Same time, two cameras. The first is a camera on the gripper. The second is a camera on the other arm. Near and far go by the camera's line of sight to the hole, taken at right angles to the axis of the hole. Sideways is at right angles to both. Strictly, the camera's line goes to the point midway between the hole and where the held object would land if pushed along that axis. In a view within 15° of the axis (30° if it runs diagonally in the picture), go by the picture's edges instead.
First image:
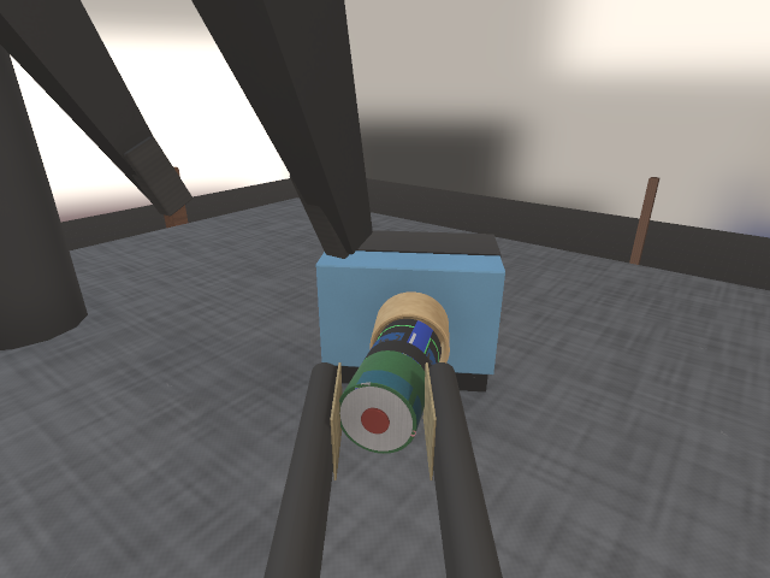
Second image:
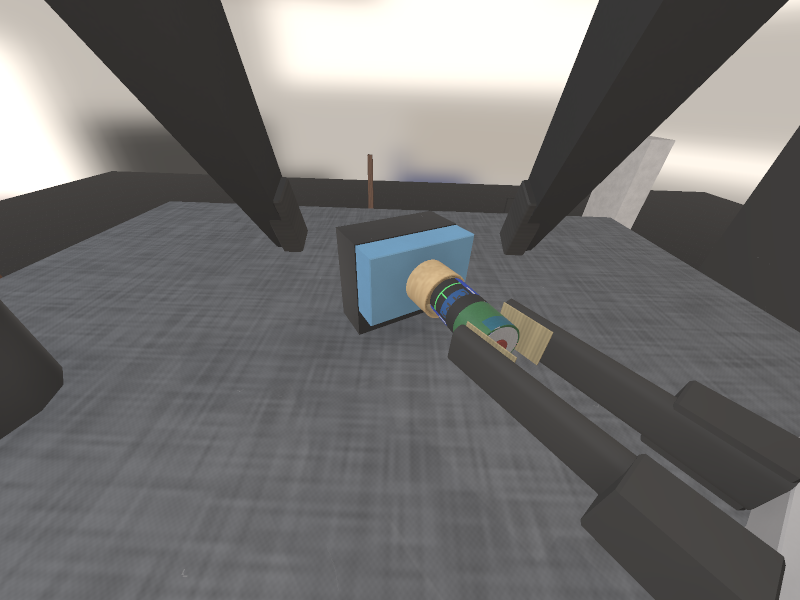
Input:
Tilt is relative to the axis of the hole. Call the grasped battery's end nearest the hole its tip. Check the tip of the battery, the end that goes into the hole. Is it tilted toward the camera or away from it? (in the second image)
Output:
Away from it
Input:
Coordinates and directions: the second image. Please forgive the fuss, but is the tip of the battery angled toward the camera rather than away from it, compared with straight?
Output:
No
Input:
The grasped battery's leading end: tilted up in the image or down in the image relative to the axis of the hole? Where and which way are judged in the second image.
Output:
Up
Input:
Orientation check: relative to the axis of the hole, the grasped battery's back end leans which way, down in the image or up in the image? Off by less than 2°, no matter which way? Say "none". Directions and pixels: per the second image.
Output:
Down
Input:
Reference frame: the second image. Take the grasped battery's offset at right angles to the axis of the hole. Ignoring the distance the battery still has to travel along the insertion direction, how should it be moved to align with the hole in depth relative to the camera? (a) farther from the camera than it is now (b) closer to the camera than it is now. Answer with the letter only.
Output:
a
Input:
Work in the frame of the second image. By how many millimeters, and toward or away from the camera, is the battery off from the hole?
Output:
1.4 mm toward the camera.
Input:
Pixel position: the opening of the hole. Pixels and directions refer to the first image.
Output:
[409, 349]
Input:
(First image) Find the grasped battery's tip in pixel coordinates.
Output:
[409, 347]
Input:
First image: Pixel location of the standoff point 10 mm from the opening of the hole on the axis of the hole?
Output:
[408, 362]
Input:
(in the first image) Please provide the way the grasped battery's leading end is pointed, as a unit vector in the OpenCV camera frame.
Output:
[0.26, -0.36, 0.90]
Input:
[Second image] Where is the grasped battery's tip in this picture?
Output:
[448, 296]
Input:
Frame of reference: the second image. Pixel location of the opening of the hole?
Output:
[445, 297]
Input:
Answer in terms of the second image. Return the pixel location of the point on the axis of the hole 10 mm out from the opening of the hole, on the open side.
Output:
[455, 305]
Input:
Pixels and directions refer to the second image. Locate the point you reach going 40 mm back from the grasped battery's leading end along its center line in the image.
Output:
[486, 334]
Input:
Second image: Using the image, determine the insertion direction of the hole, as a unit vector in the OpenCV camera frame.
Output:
[-0.50, -0.51, 0.70]
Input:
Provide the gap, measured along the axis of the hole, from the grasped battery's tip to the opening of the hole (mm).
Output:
2.1 mm
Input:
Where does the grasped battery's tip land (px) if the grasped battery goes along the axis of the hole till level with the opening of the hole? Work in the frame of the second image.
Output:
[446, 294]
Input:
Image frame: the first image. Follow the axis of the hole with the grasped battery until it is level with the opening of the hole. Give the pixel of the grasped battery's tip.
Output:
[409, 345]
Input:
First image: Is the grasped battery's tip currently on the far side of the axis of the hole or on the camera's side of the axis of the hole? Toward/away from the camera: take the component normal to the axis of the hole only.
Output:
Camera's side
